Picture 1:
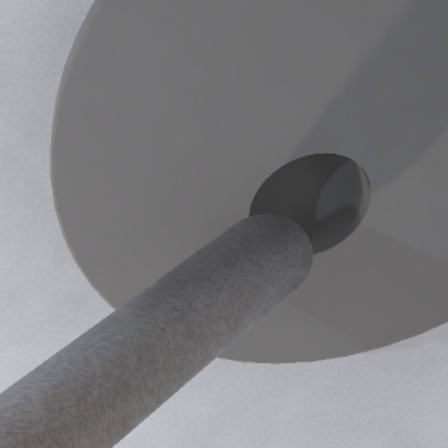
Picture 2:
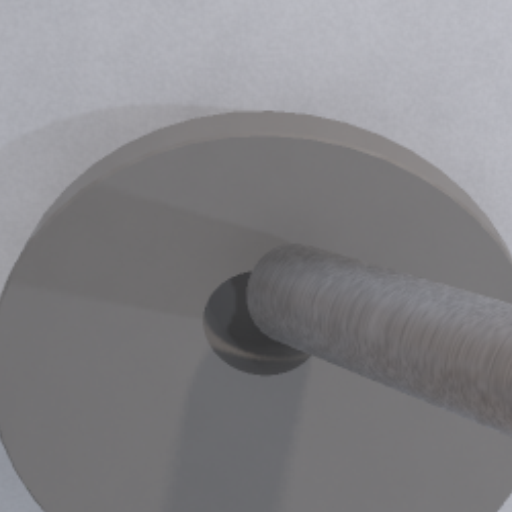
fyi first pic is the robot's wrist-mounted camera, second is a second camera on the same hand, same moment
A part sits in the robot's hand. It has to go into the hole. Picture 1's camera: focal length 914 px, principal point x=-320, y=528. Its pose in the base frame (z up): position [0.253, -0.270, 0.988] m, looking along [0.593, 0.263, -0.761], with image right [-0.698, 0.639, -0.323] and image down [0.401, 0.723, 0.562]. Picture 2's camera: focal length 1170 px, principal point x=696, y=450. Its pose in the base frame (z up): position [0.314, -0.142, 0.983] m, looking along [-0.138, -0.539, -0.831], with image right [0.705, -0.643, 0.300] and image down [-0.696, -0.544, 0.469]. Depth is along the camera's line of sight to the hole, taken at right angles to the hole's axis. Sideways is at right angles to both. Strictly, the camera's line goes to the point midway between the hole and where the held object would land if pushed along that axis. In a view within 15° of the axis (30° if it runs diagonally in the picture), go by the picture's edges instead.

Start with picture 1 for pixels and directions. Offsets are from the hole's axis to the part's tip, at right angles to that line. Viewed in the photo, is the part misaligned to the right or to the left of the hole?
Left

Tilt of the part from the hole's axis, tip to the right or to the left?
Right

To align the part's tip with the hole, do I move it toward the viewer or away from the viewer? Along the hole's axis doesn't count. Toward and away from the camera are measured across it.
Toward

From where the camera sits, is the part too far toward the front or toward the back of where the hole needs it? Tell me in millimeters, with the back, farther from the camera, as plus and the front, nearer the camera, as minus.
+1.6 mm
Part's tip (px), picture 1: x=262, y=257
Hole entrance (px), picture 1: x=308, y=206
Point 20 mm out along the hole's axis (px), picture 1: x=331, y=240
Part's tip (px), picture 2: x=295, y=293
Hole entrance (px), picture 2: x=264, y=324
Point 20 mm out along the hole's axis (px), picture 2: x=263, y=371
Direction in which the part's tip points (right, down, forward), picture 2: [-0.72, -0.26, 0.65]
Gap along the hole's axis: 8.0 mm
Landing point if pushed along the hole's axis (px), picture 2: x=294, y=277
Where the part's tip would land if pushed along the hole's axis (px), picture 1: x=256, y=244
